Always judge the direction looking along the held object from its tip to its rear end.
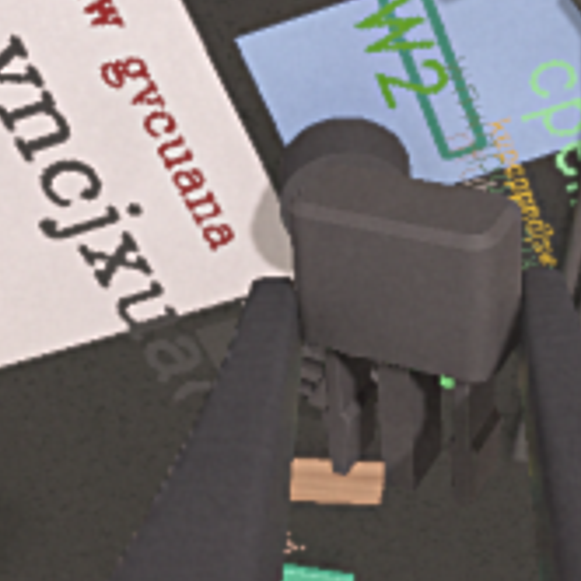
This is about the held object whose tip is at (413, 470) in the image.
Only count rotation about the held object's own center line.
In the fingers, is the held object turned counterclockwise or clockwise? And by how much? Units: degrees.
24.3° counterclockwise
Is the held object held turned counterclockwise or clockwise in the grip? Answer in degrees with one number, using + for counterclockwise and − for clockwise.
24.3
